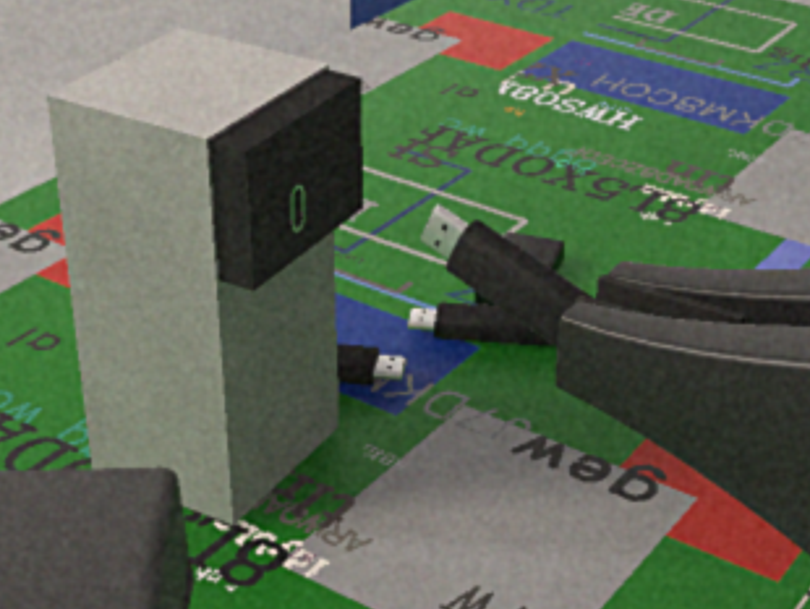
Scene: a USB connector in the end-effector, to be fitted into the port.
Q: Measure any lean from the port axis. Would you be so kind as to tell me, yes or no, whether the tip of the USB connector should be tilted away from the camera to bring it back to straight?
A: Yes
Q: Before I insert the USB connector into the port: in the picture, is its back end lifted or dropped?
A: Dropped
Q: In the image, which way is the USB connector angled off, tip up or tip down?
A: Tip up
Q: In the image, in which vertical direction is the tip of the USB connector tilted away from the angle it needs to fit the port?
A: Up
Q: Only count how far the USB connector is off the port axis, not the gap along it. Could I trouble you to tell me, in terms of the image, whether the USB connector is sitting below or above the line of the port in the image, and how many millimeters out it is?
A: Above, 4 mm
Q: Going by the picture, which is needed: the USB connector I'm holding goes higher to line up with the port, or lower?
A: lower
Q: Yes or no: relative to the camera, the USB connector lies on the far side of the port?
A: No
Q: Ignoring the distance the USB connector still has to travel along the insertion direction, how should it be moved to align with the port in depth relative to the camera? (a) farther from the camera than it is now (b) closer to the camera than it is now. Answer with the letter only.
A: a
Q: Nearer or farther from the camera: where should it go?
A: farther
